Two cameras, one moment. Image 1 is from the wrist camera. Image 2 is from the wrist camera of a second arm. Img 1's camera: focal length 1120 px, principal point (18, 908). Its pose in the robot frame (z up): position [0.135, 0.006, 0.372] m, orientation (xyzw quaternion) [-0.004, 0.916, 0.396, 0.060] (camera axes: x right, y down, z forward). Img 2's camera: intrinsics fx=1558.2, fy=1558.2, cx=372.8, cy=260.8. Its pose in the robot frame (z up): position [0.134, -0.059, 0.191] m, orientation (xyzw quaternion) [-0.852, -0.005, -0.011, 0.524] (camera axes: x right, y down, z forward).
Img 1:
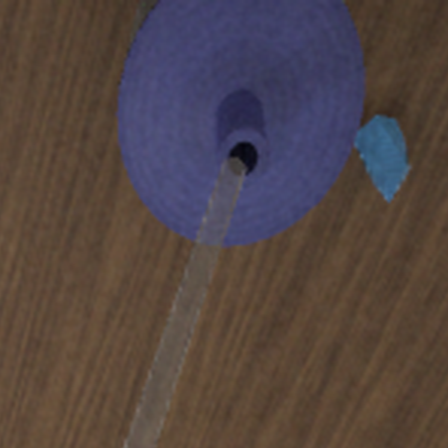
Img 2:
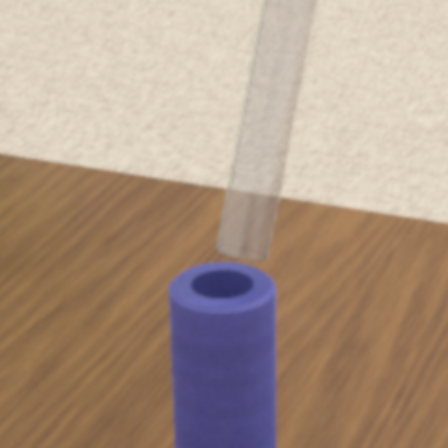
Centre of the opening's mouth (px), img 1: (242, 159)
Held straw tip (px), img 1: (233, 170)
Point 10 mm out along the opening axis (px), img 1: (244, 174)
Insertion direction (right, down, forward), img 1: [0.11, -0.73, 0.68]
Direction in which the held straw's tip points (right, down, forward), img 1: [0.28, -0.85, 0.44]
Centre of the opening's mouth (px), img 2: (222, 284)
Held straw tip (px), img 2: (241, 253)
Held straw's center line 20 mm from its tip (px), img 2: (285, 29)
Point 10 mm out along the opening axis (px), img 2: (220, 180)
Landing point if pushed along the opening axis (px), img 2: (242, 278)
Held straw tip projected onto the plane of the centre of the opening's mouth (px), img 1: (233, 166)
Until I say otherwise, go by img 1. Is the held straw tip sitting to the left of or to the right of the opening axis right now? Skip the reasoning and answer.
Left
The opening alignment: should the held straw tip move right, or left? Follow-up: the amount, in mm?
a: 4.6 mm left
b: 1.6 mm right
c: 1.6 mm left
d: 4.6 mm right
b
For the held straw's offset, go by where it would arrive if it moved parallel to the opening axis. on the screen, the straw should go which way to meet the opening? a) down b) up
b
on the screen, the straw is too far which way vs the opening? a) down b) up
a
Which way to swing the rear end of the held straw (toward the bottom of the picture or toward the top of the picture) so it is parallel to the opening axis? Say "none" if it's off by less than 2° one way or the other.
Up
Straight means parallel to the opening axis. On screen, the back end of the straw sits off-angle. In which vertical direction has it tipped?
Down
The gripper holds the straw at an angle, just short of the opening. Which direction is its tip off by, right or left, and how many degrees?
Right, 10 degrees
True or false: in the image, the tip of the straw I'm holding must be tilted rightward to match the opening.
False
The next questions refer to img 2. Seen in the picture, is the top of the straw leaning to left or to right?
right
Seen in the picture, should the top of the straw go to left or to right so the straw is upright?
left
